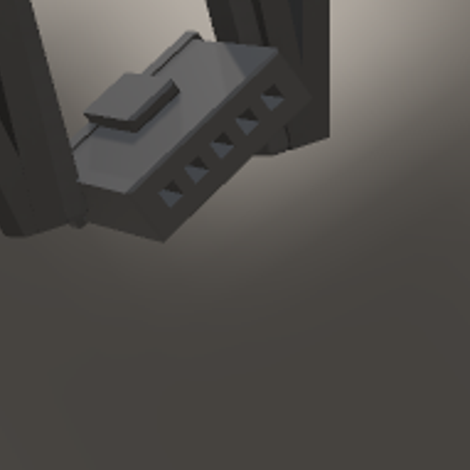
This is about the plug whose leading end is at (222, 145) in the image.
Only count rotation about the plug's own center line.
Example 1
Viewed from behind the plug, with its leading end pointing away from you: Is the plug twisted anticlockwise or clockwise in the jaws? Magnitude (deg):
Clockwise, 25°
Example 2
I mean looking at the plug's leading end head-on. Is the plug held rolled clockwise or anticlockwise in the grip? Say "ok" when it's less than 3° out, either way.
Anticlockwise
